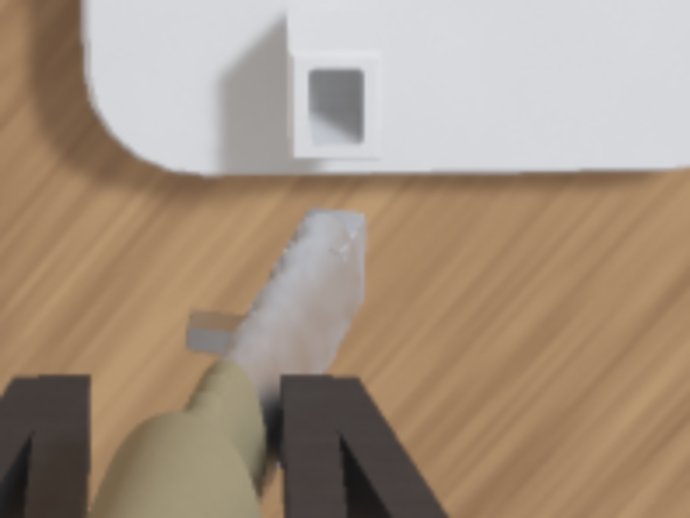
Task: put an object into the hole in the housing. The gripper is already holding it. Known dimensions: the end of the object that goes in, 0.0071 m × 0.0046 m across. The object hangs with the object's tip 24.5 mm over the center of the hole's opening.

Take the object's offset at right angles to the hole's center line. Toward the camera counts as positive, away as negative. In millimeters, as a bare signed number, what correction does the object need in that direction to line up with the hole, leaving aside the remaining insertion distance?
-0.7
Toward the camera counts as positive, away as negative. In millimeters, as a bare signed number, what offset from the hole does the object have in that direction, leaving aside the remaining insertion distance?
0.7
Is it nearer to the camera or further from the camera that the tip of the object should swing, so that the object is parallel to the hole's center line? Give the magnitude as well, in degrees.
13 degrees nearer
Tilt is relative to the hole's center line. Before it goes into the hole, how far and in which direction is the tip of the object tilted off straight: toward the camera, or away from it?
13° away from the camera
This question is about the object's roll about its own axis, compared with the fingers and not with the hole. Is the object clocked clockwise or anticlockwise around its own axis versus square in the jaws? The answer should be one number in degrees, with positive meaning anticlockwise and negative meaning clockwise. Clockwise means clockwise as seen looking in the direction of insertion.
-1
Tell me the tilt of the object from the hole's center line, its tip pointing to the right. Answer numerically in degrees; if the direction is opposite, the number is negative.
13
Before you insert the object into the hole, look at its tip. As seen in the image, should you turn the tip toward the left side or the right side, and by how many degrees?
The left side, 13 degrees
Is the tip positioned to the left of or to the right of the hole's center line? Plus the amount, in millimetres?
1.2 mm left
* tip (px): [336, 253]
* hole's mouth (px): [335, 107]
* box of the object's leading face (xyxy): [305, 205, 367, 301]
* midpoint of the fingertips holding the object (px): [185, 407]
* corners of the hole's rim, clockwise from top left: [307, 69], [364, 68], [363, 145], [307, 146]
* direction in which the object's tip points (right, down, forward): [0.24, -0.11, 0.96]
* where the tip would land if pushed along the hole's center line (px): [320, 101]
